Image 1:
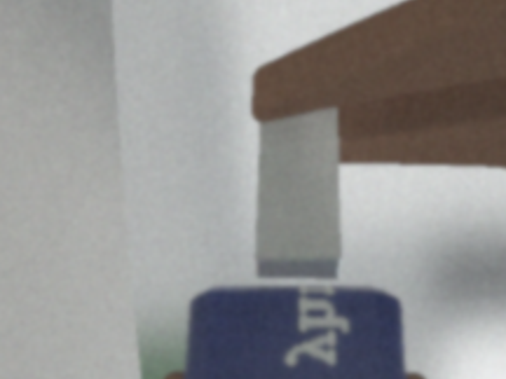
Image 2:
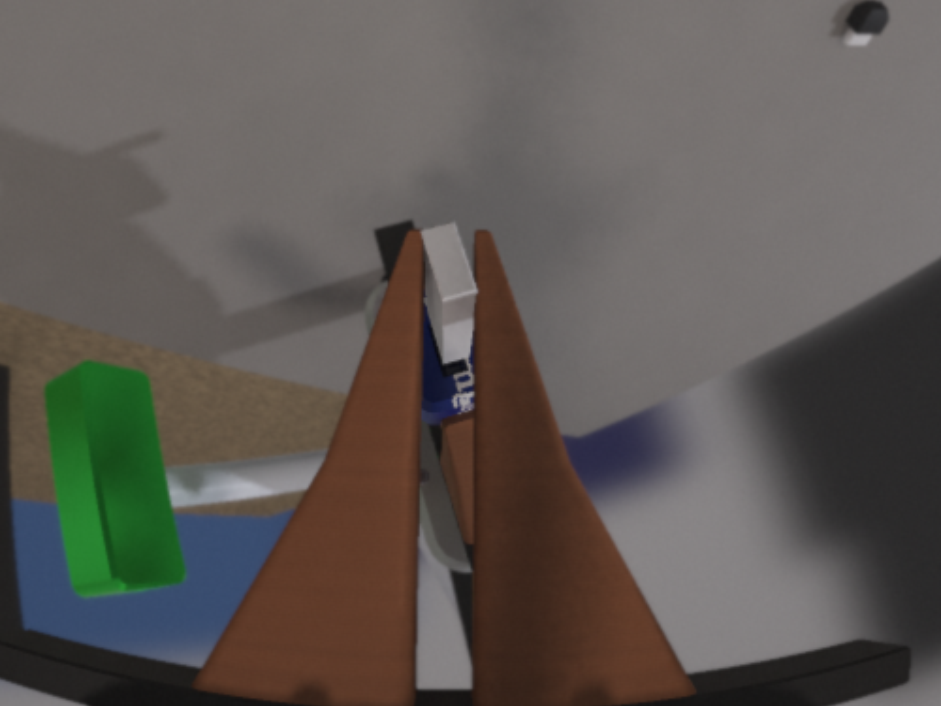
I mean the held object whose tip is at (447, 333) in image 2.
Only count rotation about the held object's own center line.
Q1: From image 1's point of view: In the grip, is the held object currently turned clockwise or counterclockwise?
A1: Clockwise
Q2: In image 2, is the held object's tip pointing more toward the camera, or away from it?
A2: Away
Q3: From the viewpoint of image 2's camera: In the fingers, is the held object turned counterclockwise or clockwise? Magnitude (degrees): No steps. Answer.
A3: 17 degrees counterclockwise
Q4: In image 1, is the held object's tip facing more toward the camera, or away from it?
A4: Toward
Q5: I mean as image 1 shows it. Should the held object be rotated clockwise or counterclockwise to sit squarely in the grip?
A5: Counterclockwise
